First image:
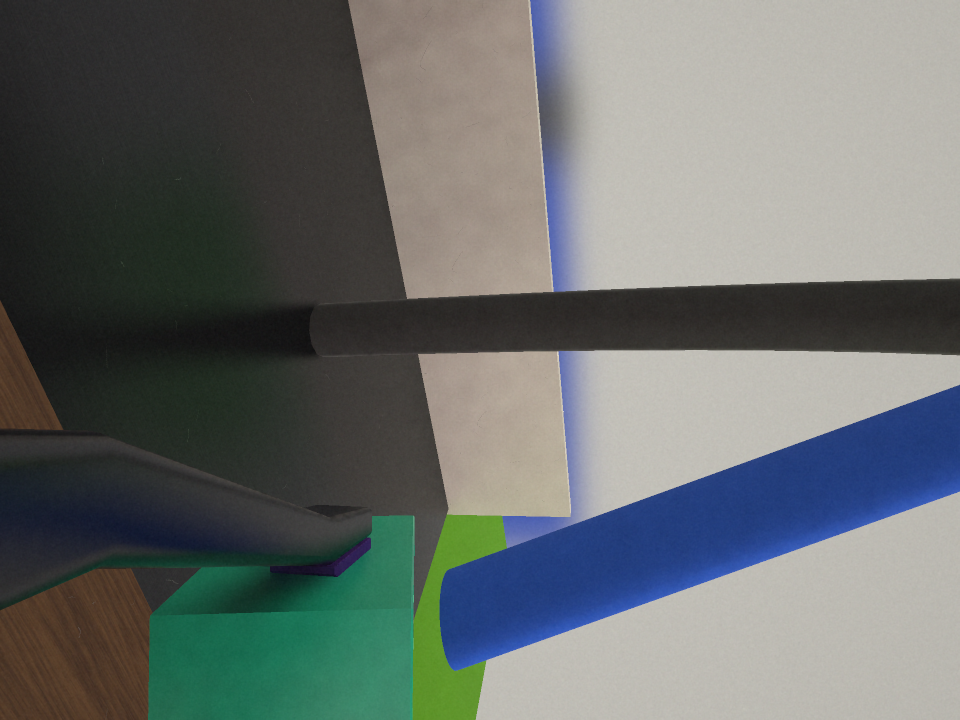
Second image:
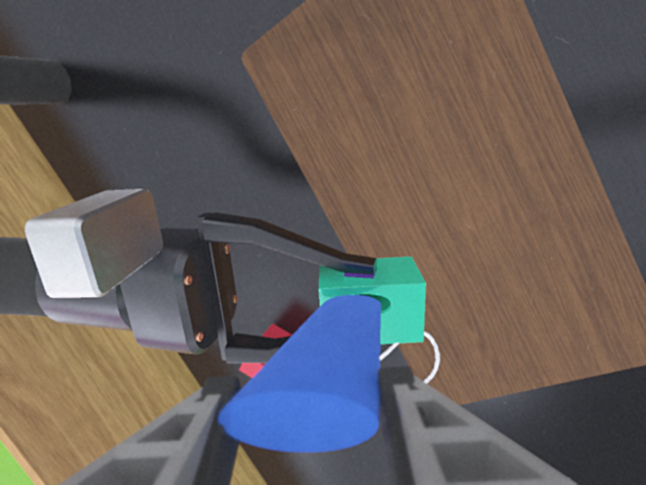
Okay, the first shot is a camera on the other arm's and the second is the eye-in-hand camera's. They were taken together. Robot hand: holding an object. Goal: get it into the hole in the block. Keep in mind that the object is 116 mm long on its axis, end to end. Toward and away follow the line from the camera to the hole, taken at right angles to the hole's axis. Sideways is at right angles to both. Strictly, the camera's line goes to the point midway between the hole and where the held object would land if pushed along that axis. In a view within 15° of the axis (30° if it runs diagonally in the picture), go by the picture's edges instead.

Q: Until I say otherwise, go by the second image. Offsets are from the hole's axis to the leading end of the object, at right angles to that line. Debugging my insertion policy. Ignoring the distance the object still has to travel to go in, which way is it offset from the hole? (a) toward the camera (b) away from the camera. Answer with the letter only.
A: a

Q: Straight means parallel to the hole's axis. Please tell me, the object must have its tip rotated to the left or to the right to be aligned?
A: To the left.

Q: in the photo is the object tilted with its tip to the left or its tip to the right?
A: right

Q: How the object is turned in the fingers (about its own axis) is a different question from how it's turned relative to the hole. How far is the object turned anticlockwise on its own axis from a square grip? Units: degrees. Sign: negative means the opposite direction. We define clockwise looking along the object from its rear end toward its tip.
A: -1.3

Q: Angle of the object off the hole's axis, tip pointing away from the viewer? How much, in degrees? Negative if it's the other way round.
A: +21.7
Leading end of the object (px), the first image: (453, 614)
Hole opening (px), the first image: (413, 626)
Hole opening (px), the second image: (360, 305)
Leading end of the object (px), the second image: (351, 306)
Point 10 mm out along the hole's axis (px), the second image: (362, 316)
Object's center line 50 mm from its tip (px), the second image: (339, 331)
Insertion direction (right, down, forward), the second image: [0.00, -0.36, 0.93]
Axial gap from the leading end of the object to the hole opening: 6.0 mm
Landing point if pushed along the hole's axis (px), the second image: (350, 299)
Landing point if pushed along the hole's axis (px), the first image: (413, 615)

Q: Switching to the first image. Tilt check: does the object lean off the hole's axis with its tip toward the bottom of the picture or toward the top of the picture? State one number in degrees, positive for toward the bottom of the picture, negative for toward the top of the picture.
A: +16.5

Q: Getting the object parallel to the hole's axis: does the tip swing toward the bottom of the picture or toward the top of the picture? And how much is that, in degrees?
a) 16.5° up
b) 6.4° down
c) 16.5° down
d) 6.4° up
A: a
